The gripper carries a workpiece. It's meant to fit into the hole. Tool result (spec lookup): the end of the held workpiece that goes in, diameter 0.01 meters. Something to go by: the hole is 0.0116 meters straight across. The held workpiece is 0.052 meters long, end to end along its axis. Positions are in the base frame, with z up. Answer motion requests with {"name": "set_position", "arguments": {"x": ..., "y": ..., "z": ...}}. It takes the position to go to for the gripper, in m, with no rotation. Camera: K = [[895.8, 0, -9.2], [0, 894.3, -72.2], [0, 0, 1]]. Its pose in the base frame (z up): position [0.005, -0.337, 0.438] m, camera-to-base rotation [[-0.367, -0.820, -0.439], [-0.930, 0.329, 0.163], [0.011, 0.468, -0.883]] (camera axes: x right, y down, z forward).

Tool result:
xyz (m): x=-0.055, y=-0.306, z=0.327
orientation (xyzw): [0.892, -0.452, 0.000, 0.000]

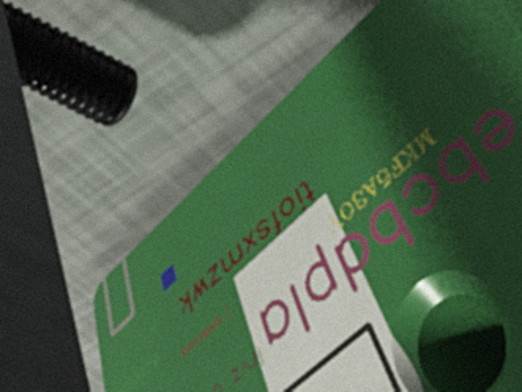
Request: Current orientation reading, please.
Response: [0.892, -0.452, 0.000, 0.000]
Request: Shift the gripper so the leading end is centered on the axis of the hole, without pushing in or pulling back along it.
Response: {"name": "set_position", "arguments": {"x": -0.047, "y": -0.317, "z": 0.364}}
